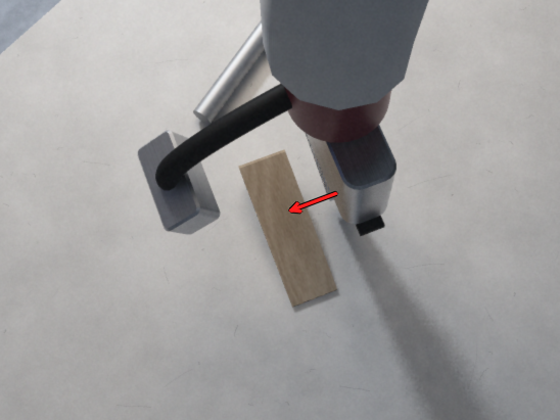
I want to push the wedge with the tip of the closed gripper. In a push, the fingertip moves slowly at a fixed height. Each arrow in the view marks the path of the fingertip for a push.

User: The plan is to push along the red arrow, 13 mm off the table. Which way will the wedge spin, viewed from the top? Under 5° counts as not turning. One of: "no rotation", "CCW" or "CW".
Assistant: no rotation
